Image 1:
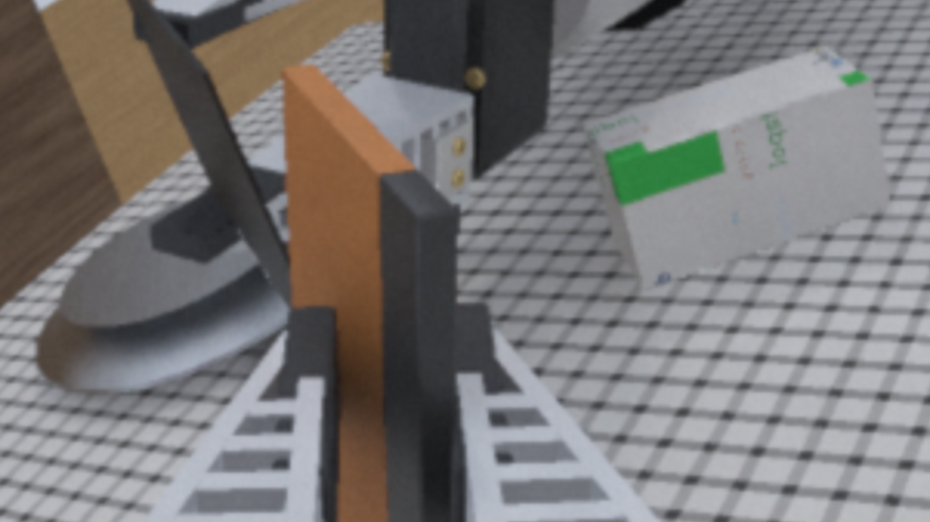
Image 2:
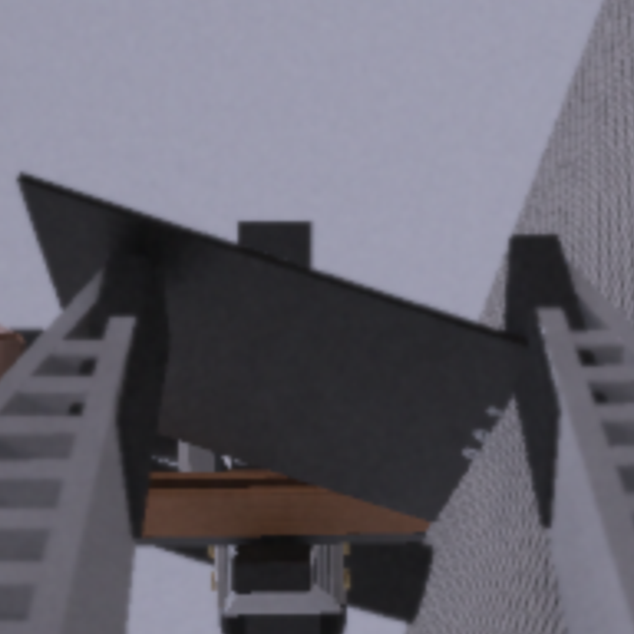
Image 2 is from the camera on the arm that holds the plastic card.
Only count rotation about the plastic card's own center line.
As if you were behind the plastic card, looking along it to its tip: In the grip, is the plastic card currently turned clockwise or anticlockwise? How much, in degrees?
18.9° clockwise

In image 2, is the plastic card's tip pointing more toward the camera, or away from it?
Away

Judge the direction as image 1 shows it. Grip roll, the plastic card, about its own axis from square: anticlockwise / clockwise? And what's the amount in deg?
18.9° anticlockwise

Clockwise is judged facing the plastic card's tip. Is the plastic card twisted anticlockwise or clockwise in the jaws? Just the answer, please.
Anticlockwise

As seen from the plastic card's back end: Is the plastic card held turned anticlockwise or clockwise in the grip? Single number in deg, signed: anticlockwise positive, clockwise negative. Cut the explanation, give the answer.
-18.9
